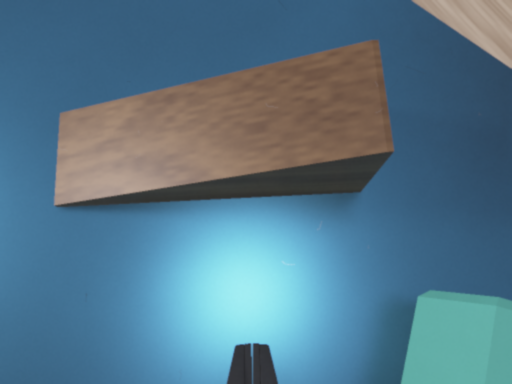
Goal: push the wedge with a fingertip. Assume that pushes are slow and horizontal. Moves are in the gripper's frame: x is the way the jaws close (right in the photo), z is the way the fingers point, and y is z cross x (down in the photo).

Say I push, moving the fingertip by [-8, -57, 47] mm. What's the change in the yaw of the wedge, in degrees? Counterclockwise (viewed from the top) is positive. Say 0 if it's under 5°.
-21
